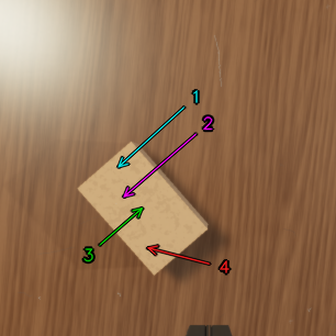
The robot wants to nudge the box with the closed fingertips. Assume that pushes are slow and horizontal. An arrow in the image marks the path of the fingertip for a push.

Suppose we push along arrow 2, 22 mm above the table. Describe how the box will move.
It slides, and turns counterclockwise by about 35° (seen from above).
